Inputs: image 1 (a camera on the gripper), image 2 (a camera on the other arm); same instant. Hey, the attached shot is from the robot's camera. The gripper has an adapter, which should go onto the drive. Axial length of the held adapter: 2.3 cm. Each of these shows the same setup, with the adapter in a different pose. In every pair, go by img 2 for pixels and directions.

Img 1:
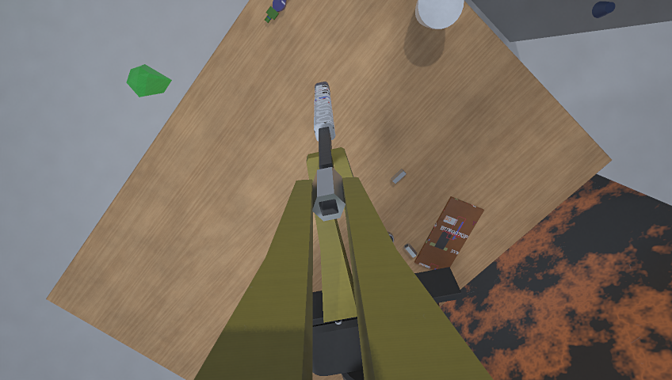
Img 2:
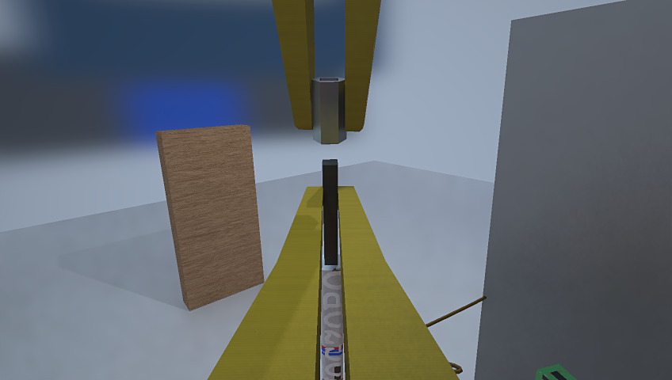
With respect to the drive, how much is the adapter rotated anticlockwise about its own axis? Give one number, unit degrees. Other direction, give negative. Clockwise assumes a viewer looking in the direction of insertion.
0
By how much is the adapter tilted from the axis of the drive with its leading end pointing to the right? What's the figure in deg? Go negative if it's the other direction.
0
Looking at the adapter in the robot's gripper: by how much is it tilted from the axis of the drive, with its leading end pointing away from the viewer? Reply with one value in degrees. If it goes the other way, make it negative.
0
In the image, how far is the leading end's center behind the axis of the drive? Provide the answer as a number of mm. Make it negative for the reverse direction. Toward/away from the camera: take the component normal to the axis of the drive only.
+0.1
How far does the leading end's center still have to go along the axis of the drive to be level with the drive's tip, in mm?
9.4 mm

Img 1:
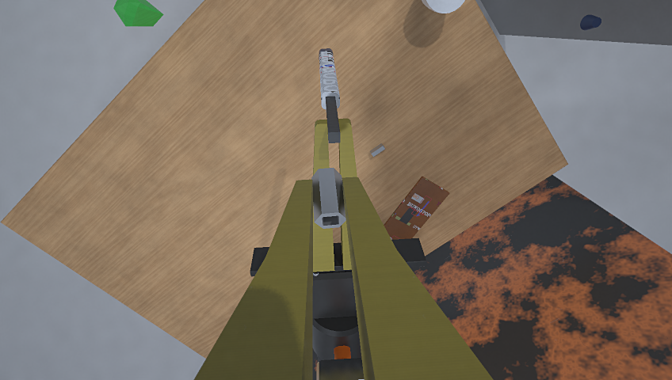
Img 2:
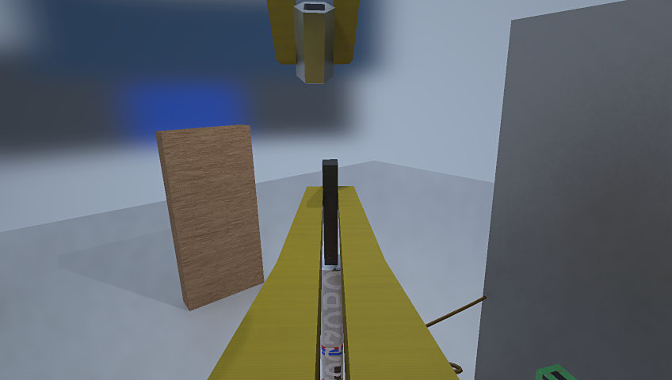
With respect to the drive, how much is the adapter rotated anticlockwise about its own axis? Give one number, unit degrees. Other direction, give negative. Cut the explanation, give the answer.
+1
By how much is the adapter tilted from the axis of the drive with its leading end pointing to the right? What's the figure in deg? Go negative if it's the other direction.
-2
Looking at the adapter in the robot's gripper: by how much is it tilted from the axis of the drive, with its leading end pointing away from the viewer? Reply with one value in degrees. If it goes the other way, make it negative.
+17
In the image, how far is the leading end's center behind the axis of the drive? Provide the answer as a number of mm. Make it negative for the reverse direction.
-1.1
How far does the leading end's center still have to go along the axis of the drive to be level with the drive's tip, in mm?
33.8 mm

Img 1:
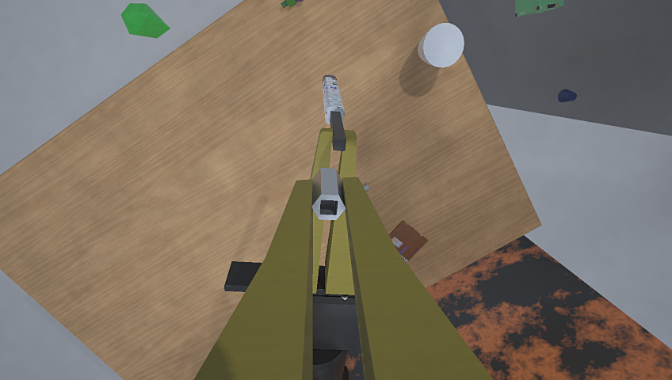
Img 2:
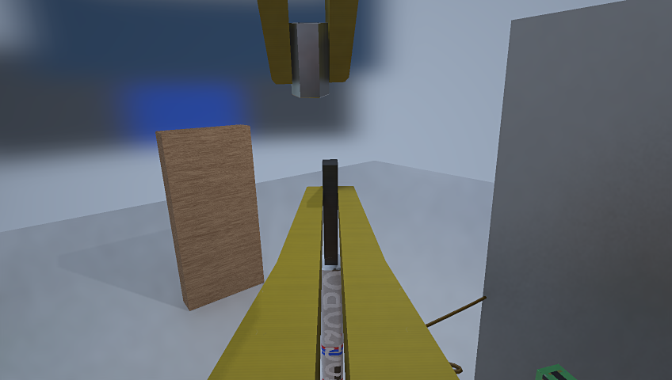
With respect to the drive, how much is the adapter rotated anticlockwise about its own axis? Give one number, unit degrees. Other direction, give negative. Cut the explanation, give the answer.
+1
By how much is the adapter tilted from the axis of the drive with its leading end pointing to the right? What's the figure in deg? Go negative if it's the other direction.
0
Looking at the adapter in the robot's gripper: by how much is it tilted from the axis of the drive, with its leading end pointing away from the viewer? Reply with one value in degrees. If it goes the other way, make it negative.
+1
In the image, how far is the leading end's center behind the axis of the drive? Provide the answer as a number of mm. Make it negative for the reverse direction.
-5.8
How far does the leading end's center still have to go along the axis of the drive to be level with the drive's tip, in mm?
28.2 mm
